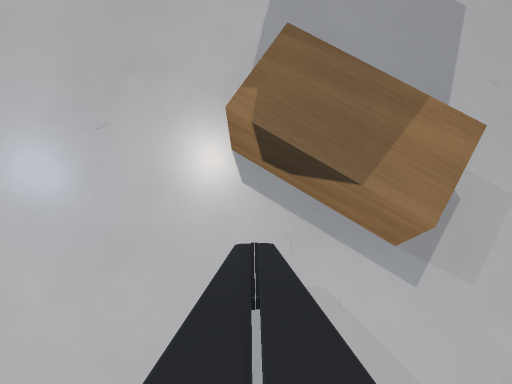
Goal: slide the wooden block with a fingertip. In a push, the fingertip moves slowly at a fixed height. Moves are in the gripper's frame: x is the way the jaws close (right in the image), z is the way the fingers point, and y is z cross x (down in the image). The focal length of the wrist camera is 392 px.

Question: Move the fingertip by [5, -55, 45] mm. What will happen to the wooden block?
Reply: It slides, and turns clockwise by about 30° (seen from above).

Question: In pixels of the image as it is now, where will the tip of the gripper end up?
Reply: [263, 72]
